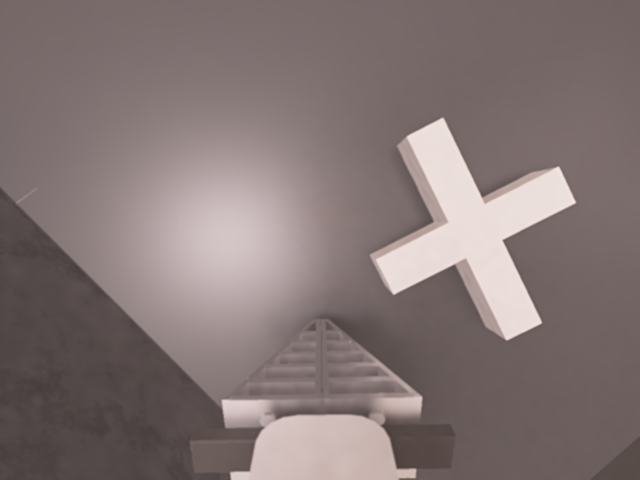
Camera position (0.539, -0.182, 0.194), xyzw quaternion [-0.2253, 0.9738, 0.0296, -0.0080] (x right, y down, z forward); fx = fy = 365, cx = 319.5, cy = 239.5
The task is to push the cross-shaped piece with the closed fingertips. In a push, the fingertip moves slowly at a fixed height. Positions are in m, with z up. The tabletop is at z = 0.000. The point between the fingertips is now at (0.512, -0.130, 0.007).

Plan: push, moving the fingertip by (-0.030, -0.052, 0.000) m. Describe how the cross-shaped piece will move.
It slides along with almost no turn.

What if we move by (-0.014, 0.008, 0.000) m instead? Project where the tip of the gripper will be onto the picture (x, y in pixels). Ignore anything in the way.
(338, 356)

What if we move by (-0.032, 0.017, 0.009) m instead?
(363, 393)
